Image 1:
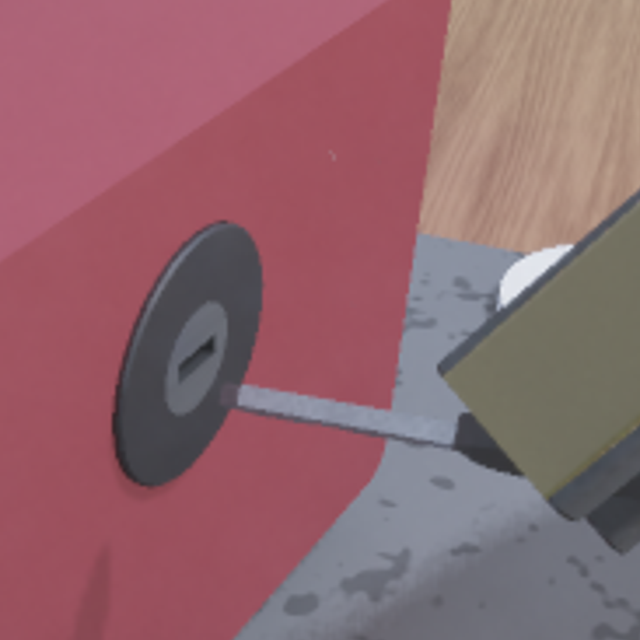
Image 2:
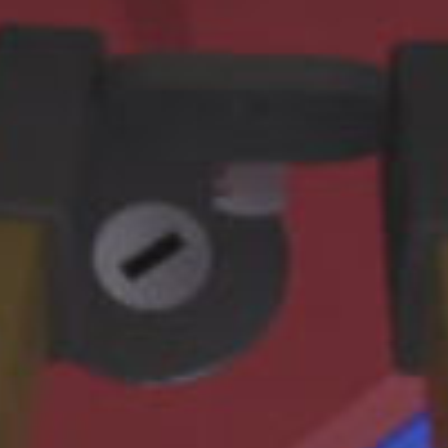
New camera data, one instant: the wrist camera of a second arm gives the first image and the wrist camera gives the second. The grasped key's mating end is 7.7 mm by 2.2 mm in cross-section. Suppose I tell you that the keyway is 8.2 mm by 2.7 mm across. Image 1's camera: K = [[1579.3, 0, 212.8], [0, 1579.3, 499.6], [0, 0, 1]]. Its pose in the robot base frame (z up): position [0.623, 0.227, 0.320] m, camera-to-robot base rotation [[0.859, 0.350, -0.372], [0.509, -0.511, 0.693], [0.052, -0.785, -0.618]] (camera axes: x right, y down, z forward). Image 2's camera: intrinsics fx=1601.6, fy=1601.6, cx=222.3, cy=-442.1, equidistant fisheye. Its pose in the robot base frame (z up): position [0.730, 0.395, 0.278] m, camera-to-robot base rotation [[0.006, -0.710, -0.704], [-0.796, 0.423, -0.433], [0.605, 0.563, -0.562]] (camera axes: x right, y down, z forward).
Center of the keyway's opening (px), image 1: (196, 358)
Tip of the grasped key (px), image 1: (224, 395)
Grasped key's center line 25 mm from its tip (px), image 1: (452, 437)
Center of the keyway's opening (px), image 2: (152, 256)
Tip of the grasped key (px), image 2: (250, 205)
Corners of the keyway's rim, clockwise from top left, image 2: (117, 266), (173, 228), (187, 245), (130, 283)
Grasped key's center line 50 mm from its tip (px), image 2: (242, 78)
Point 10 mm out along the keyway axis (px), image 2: (149, 225)
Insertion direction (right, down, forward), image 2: [-0.01, 0.71, 0.70]
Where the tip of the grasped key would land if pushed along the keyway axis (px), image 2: (248, 235)
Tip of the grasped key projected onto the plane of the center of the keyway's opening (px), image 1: (148, 366)

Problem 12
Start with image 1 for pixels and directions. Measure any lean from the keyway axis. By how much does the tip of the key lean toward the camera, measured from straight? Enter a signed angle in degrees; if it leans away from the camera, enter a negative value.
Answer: 2°

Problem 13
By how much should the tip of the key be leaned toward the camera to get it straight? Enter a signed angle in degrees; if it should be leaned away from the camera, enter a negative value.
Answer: -2°

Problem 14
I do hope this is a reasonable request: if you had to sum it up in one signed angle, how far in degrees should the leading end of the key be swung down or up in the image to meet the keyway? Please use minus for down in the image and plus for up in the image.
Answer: +9°

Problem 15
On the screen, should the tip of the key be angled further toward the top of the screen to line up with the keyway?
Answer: Yes

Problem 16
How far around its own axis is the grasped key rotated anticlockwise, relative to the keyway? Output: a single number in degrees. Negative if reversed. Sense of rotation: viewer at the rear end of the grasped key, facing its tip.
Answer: -40

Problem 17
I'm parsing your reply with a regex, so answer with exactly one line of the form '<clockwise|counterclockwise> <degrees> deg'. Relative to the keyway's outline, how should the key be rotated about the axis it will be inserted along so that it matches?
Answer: counterclockwise 40 deg

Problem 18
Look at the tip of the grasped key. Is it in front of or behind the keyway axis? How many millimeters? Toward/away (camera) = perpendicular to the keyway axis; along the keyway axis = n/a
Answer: In front, 11.2 mm
